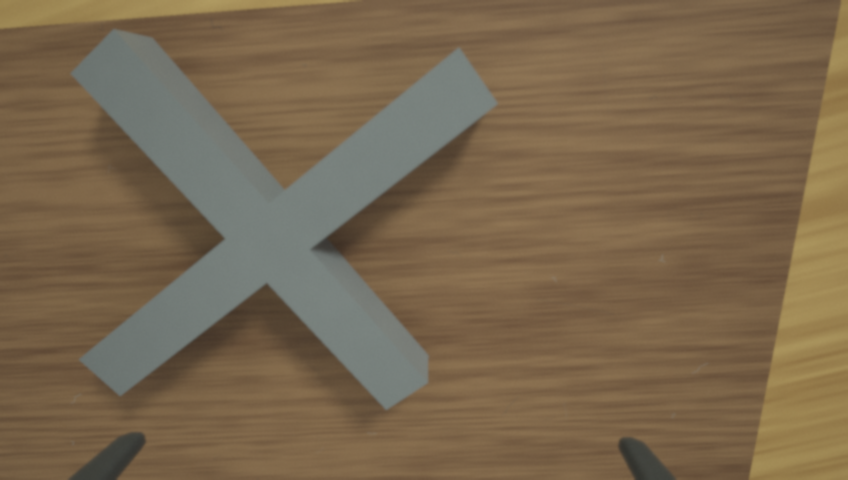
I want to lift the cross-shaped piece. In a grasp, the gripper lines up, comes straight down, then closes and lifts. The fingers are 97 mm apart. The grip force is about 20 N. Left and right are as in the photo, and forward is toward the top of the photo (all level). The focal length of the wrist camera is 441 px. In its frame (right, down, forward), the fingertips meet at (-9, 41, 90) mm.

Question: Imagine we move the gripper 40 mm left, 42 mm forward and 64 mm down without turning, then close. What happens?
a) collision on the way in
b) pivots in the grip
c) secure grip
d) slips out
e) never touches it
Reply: c

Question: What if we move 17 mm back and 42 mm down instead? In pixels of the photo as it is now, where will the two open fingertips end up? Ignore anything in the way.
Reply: (238, 384) and (553, 387)

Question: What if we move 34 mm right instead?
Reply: (311, 440) and (789, 445)

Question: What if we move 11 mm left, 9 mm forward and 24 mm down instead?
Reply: (153, 340) and (540, 343)
